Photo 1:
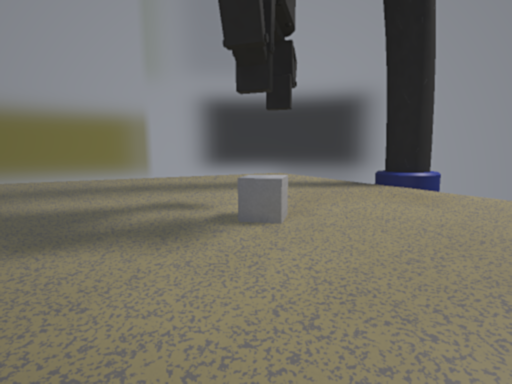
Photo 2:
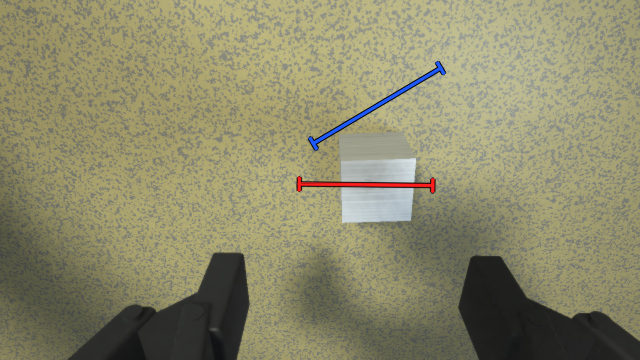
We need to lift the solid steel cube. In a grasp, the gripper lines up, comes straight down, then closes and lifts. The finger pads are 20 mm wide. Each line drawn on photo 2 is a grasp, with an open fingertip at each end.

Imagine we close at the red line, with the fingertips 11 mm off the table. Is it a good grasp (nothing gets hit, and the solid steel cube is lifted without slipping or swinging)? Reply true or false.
true

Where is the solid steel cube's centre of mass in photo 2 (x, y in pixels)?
(373, 175)
